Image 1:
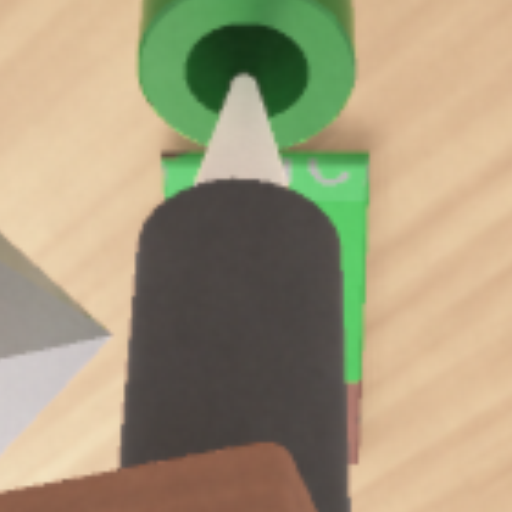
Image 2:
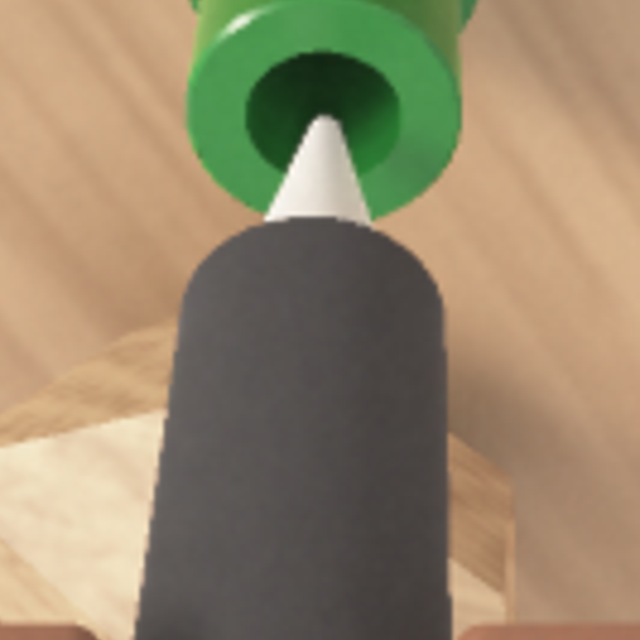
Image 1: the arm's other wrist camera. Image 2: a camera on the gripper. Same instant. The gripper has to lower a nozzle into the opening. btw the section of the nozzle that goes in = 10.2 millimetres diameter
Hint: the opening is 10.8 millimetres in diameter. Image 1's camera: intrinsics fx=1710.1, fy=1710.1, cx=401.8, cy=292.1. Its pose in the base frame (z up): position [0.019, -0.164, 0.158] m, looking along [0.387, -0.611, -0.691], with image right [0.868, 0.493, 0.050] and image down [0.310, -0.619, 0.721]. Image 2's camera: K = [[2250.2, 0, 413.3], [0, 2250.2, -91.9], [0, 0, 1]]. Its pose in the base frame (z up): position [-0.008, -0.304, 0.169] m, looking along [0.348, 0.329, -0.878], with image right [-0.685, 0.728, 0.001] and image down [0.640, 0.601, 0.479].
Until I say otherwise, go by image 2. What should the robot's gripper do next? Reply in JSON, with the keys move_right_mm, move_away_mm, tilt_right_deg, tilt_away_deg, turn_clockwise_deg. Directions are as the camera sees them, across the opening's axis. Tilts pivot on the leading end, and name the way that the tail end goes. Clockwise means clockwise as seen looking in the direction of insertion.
{"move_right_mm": -0.1, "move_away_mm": 0.2, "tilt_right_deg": 0, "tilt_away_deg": 0, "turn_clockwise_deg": 0}
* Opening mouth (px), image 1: [247, 73]
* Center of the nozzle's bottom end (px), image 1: [244, 84]
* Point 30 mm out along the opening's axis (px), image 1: [242, 326]
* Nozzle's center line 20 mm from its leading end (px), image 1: [240, 247]
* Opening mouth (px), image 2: [323, 118]
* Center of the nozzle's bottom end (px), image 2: [325, 129]
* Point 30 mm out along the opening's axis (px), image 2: [305, 413]
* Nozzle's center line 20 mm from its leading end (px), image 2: [313, 316]
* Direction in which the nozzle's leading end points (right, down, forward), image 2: [0.00, -0.48, 0.88]
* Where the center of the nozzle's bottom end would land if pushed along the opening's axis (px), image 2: [325, 116]
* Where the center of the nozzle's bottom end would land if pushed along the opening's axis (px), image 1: [244, 72]
